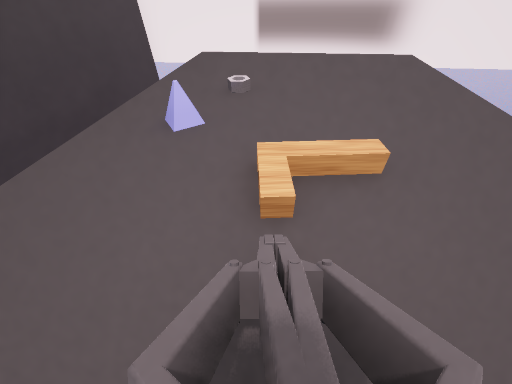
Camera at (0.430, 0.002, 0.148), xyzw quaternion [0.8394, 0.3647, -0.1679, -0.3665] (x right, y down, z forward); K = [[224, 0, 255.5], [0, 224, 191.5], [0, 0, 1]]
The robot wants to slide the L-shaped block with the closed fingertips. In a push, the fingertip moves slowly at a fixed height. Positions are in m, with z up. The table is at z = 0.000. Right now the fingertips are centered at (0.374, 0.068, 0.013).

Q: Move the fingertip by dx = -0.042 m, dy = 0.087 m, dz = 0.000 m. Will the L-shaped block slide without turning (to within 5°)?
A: Yes.

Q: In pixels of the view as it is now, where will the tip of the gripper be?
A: (304, 172)

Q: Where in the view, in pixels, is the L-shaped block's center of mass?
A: (306, 165)

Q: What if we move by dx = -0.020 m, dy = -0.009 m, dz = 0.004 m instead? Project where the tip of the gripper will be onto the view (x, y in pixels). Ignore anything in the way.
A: (244, 238)

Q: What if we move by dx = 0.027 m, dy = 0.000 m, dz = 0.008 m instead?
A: (305, 273)
